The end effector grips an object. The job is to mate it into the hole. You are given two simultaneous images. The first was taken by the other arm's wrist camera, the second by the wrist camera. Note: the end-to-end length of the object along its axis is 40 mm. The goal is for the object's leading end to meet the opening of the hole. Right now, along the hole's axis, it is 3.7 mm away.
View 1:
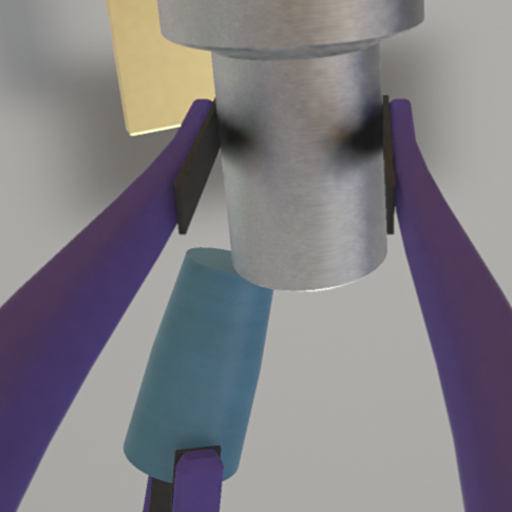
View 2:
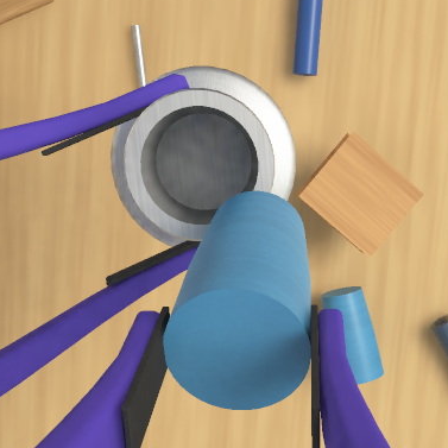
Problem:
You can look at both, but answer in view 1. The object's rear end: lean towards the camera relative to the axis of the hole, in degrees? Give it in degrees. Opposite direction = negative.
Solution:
13
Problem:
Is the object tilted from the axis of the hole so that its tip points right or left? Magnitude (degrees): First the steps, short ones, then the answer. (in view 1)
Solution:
Tip at (232, 261)
30 mm back along its center line: (195, 404)
If it were straight, that would be at (245, 388)
The difference has a component of 48.5 px left
At about 4.91 px/mm, that's 48.5 / 4.91 = 9.9 mm
Its rear end leans asin(9.9 / 30) = 19° that way, so its tip points right
Answer: 19° right
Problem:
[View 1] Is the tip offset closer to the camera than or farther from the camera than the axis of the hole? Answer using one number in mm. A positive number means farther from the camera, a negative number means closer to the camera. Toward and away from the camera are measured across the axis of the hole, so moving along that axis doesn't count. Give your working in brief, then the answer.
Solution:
Tip at (232, 261), hole at (310, 253)
Gap along the axis ≈ 3.7 mm
Pushed straight in, it lands at (230, 245)
Its miss has a component of 17.2 px farther from the camera
Scale that way ≈ 2.23 px/mm
Offset = 17.2 / 2.23 = 7.7 mm
Answer: 7.7
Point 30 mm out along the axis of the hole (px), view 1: (319, 386)
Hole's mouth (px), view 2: (199, 166)
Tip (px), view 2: (258, 233)
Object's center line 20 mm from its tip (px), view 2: (248, 286)
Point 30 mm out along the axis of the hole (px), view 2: (195, 170)
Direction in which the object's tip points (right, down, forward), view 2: [0.03, -0.55, 0.83]
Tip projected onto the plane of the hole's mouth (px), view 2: (257, 232)
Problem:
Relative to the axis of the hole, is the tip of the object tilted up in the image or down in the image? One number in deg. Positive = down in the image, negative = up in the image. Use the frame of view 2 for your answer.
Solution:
-22
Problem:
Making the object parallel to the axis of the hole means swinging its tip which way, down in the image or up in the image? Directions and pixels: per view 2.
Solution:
Down
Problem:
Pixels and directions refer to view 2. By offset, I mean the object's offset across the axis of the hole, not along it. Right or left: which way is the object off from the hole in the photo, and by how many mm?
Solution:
Right, 11.2 mm
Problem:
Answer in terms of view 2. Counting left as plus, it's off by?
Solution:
-11.2 mm
